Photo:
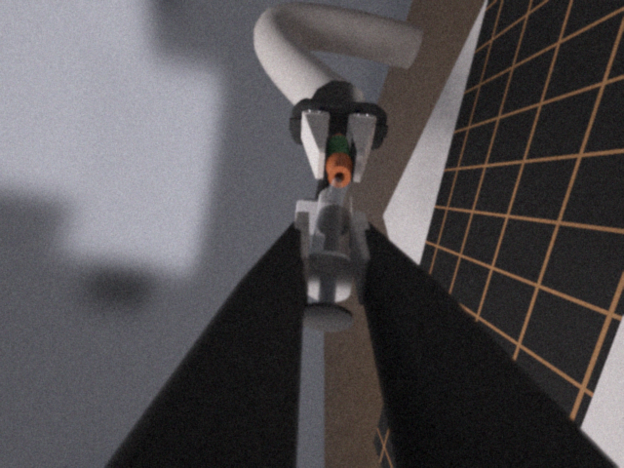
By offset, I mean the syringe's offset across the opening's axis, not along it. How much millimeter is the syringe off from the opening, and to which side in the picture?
1.3 mm to the left
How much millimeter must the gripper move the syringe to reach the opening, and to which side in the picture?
1.3 mm to the right
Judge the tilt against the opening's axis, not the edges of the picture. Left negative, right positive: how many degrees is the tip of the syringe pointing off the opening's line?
4°
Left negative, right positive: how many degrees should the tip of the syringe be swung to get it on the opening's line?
-4°
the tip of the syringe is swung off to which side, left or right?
right
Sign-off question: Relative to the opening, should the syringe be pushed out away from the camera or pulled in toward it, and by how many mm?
Out away from the camera, 2.1 mm
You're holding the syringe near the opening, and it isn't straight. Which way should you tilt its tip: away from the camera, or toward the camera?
away
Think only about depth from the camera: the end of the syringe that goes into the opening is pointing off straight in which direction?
Toward the camera
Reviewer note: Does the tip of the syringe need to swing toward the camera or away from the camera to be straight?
The tip needs to swing 18° away from the camera.
